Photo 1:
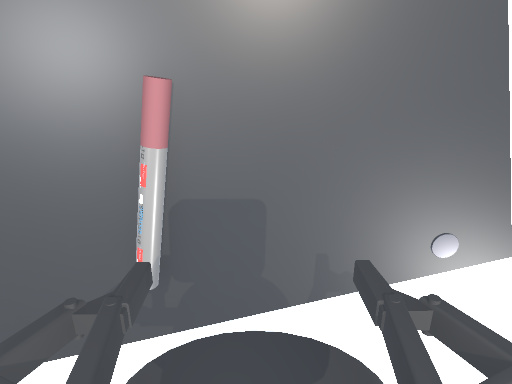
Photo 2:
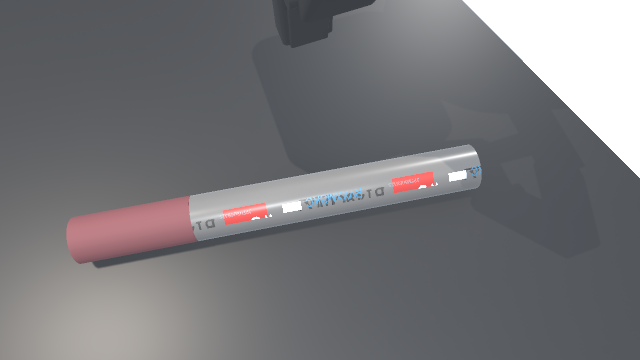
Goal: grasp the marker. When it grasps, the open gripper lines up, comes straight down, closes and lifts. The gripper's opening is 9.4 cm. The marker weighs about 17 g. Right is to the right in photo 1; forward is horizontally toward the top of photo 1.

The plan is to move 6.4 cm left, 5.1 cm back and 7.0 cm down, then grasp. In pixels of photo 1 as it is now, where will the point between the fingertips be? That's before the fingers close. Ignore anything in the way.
(163, 280)

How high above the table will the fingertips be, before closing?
0.7 cm

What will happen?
It's held firmly, and lifts cleanly.
